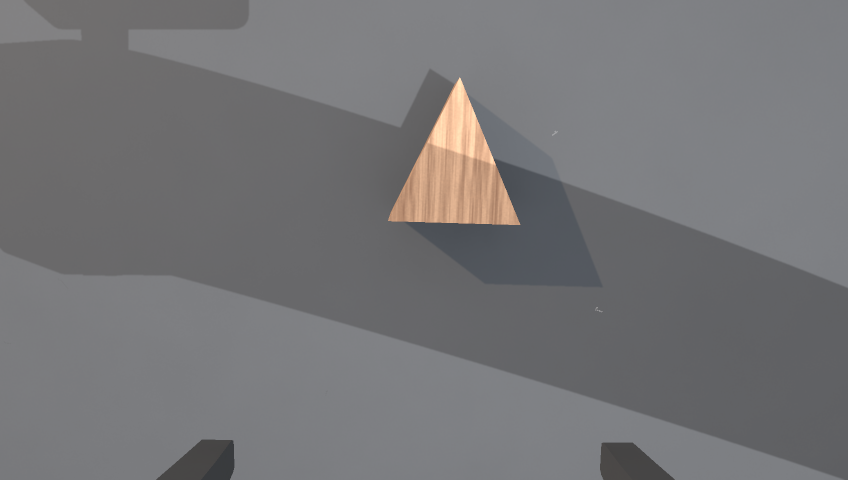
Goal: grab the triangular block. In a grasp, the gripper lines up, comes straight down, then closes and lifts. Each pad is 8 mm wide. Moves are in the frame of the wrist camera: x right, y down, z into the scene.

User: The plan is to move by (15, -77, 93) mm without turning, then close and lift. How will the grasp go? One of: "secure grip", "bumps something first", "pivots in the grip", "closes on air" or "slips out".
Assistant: secure grip

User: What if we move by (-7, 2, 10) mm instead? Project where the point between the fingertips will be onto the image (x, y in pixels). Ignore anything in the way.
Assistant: (389, 450)
